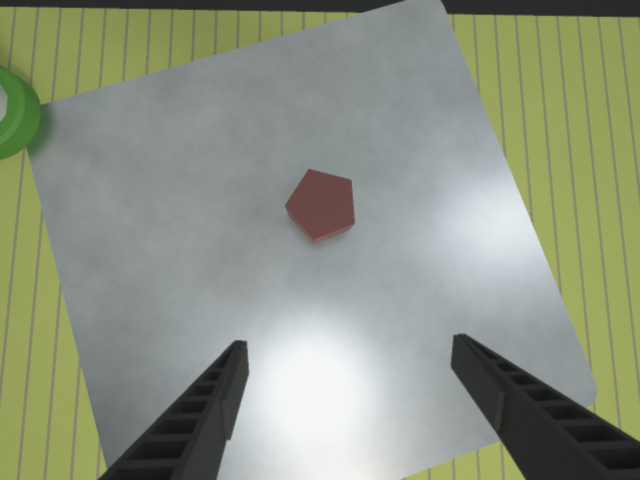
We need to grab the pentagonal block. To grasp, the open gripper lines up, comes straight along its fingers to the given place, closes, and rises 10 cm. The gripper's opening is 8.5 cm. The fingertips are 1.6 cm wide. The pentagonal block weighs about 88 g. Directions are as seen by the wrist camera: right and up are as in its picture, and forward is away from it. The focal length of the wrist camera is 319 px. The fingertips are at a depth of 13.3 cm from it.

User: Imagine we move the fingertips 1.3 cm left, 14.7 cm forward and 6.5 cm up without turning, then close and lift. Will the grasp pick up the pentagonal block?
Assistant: Yes

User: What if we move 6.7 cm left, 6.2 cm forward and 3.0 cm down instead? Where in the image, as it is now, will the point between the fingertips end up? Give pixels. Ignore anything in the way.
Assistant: (231, 367)

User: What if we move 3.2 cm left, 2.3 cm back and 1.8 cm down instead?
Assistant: (264, 428)

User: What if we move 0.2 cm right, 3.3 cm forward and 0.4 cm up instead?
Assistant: (348, 322)

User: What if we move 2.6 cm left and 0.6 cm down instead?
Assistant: (288, 366)
